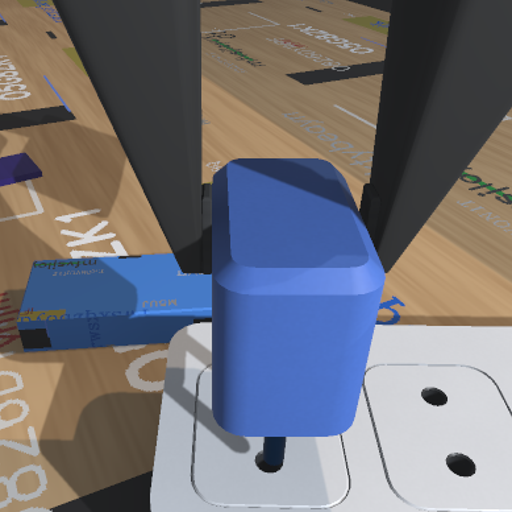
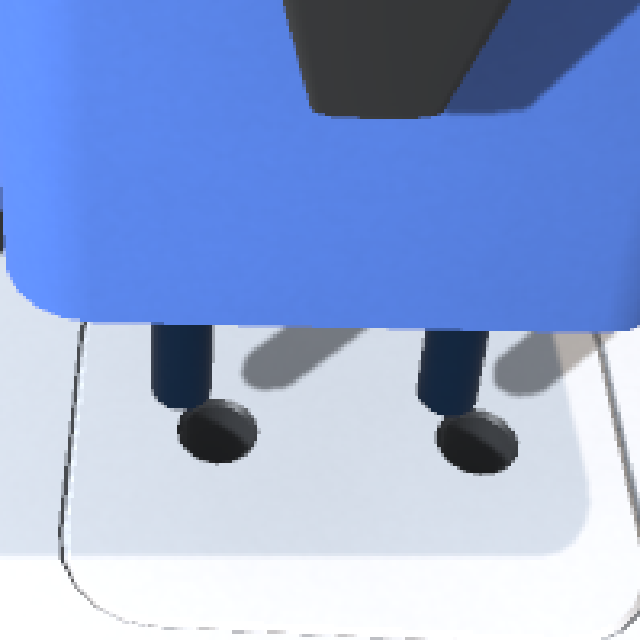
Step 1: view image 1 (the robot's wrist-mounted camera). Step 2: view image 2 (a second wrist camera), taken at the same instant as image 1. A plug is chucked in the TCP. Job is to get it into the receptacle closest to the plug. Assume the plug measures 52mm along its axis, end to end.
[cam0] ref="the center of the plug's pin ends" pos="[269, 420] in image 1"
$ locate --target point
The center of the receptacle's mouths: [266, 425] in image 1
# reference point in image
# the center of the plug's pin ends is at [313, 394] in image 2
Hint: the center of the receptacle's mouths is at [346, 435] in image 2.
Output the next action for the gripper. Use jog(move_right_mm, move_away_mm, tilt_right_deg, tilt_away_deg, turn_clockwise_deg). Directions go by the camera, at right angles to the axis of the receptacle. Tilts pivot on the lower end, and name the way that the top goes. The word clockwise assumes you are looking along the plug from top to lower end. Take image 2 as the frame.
jog(2.7, 0.5, 0, 0, 1)
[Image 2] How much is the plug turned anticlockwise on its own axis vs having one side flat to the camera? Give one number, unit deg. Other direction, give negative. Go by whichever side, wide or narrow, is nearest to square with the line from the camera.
7.0
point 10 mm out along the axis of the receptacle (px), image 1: [269, 394]
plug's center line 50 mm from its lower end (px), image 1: [287, 217]
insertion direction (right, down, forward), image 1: [0.00, 0.81, 0.59]
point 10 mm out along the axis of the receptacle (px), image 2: [356, 343]
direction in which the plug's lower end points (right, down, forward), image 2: [0.00, 0.81, 0.59]
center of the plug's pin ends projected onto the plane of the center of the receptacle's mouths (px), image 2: [309, 436]
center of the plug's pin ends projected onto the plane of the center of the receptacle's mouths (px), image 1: [268, 434]
